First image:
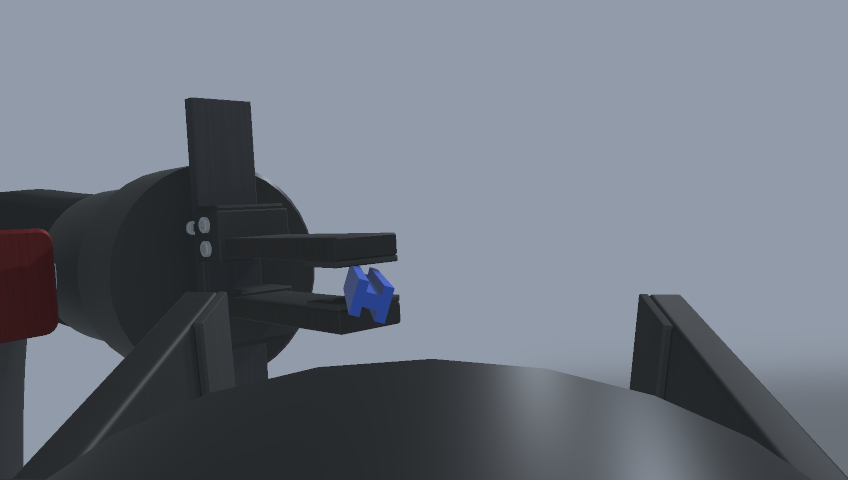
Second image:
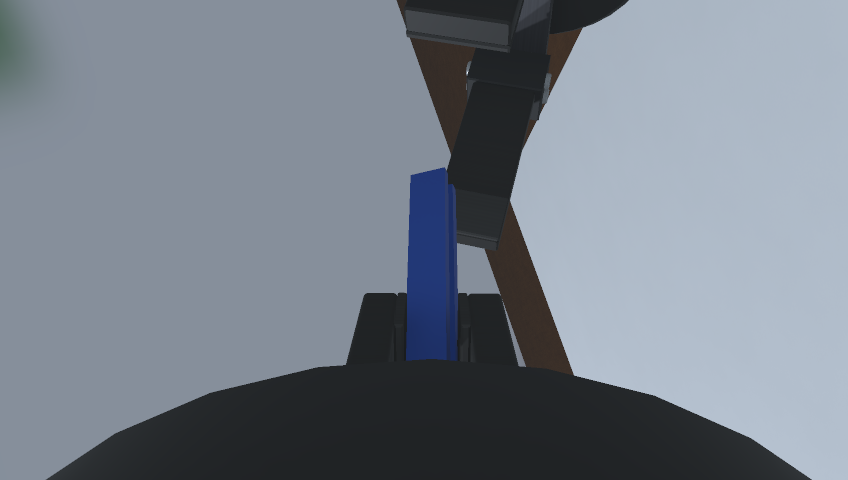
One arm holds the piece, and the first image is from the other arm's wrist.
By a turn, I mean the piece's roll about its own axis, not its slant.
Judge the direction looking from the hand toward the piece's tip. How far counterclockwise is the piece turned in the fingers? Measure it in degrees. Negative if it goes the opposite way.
19.0
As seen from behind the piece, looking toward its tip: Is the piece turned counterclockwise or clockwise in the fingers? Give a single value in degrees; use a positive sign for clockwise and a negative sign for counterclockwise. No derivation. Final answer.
-19.0
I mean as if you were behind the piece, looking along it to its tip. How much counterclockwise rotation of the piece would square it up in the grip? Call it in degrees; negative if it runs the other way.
-19.0
